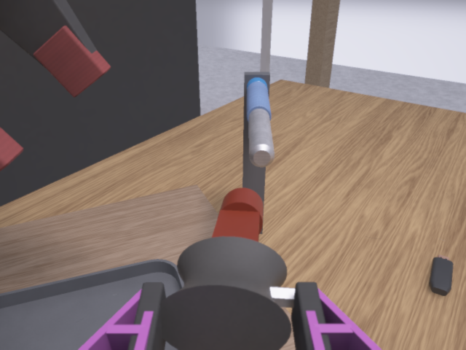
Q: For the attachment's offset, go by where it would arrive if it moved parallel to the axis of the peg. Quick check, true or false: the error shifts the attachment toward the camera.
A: False
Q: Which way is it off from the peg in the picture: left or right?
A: Left
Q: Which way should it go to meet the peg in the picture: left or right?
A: Right
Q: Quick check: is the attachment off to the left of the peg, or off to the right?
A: It's off to the left.
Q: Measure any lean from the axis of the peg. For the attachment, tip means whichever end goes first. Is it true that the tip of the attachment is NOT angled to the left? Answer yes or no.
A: yes
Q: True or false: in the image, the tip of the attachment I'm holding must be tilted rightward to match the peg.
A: False
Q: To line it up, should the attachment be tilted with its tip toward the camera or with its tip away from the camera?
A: Tilt it 11° with its tip toward the camera.
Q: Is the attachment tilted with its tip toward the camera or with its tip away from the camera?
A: It's tilted 11° with its tip away from the camera.
